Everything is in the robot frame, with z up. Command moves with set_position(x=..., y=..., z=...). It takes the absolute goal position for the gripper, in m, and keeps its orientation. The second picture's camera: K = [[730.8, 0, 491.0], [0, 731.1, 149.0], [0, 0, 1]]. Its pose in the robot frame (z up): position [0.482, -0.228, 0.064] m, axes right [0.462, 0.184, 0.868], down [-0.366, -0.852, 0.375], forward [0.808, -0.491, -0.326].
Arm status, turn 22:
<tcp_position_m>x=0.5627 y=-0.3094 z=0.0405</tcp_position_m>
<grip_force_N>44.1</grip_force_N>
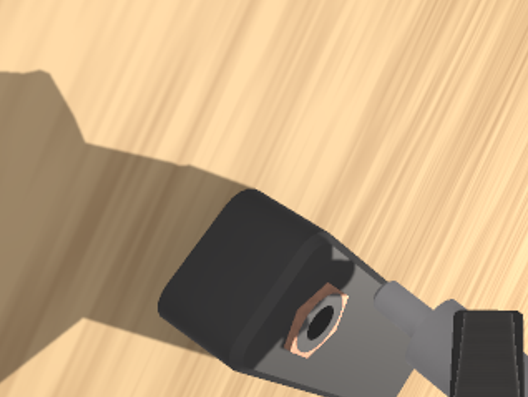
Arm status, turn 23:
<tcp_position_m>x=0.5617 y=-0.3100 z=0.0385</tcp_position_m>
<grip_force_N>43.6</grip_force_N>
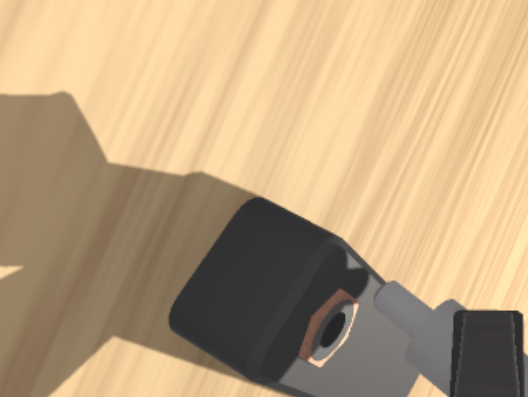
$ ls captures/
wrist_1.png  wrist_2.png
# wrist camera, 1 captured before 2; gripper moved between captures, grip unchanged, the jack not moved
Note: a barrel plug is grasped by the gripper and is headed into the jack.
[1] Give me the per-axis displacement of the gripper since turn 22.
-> x=-0.0010 y=-0.0006 z=-0.0020

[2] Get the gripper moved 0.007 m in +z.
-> set_position(x=0.5617, y=-0.3100, z=0.0455)
